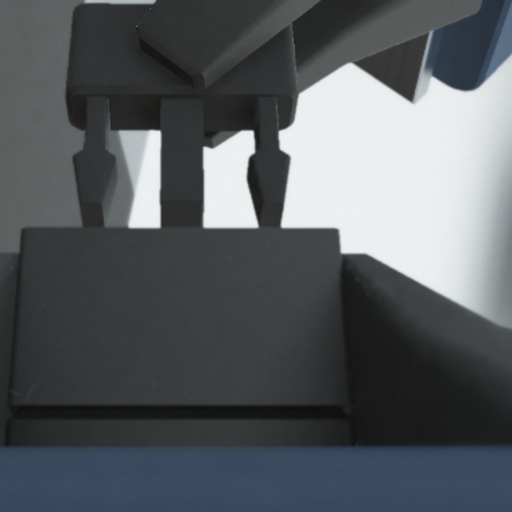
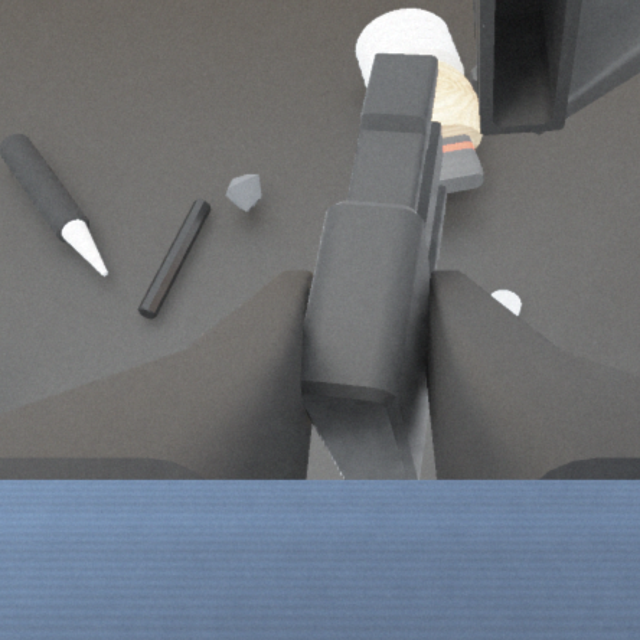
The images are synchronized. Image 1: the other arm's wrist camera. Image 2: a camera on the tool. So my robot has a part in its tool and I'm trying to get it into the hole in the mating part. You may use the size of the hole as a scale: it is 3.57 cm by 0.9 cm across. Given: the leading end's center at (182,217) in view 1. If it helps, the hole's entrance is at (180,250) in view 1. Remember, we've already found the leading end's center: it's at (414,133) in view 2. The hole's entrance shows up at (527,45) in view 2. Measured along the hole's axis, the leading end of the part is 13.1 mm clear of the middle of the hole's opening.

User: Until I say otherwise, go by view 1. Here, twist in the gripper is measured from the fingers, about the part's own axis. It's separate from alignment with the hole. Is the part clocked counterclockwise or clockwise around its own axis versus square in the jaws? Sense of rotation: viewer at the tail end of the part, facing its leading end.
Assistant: Counterclockwise
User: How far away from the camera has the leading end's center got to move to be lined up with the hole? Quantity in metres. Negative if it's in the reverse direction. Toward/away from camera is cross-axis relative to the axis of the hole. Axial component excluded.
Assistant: -0.0155
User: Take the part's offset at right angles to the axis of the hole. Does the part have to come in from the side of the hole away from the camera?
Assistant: Yes
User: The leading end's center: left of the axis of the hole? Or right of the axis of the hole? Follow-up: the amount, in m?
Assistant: 0.0002 m right
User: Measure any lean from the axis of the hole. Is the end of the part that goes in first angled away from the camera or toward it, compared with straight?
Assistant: toward
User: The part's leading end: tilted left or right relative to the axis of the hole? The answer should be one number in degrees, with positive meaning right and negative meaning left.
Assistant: 0.0
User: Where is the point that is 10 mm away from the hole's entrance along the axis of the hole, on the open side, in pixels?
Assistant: (180,183)
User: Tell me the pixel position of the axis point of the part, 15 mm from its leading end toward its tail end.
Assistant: (181,143)
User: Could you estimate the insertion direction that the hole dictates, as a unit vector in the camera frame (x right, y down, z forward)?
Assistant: [0.00, 0.93, -0.36]
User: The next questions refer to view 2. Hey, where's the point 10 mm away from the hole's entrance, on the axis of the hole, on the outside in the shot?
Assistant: (533,106)
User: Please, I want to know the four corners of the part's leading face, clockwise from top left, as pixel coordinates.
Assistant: (373,52), (437,55), (446,198), (396,194)
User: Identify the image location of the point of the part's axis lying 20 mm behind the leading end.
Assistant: (392,269)
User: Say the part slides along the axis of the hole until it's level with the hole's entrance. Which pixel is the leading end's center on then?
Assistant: (412,52)
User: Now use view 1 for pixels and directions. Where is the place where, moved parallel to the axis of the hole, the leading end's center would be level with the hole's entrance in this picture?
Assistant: (182,297)
